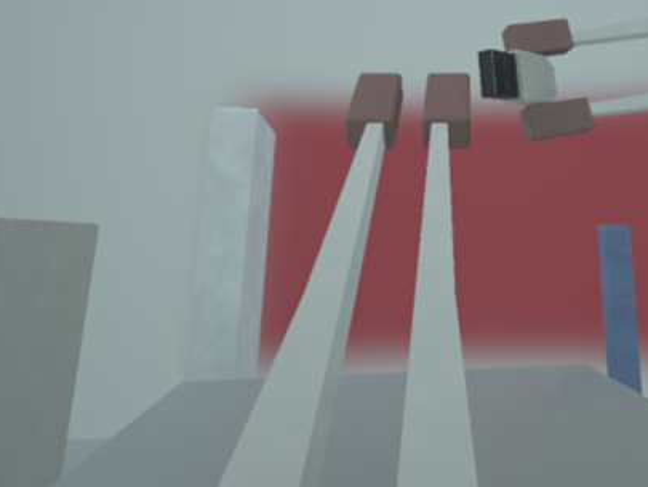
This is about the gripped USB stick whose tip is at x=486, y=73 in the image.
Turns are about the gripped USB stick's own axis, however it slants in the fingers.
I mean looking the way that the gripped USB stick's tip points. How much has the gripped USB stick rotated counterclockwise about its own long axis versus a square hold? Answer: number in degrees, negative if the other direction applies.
8
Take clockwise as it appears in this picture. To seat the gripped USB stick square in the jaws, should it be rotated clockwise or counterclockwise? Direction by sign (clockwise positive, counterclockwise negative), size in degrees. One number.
-8
